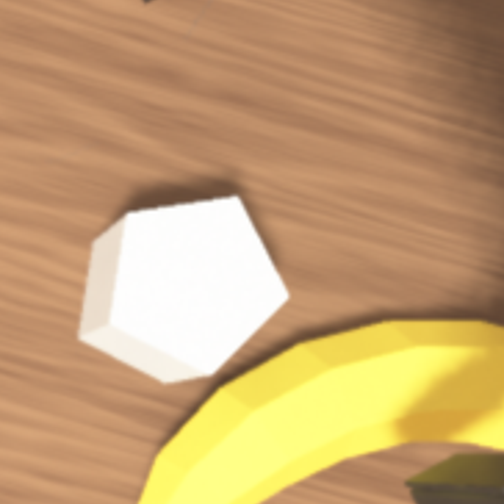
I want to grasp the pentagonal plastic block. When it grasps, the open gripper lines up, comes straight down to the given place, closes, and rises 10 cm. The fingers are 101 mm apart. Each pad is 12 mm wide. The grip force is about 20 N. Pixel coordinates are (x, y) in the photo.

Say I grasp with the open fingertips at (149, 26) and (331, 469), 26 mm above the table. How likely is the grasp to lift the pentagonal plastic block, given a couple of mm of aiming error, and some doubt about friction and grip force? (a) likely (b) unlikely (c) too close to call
a
